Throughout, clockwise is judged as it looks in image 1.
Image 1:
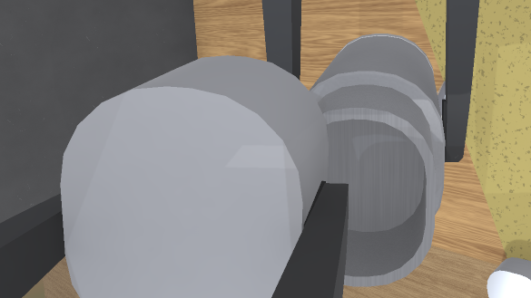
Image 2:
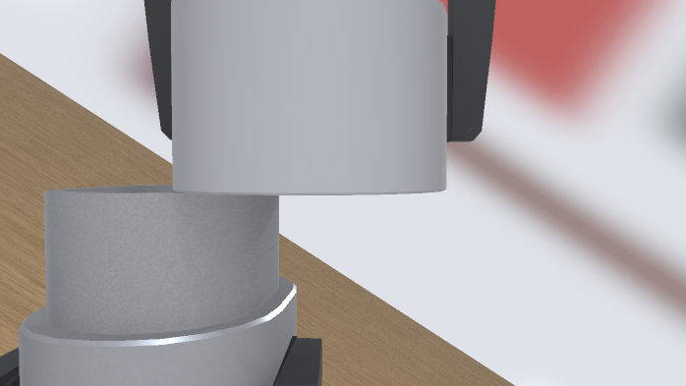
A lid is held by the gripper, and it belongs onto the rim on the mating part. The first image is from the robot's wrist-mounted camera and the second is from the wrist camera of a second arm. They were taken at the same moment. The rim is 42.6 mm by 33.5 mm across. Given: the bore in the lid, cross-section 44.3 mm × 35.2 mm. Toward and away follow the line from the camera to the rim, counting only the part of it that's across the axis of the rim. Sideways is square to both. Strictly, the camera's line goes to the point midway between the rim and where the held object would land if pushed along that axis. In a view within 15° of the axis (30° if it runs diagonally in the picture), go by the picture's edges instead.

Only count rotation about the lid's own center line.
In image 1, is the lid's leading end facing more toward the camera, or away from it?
Away

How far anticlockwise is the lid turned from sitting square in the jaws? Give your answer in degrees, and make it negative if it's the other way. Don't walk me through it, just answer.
-3

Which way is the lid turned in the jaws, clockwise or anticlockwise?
Clockwise
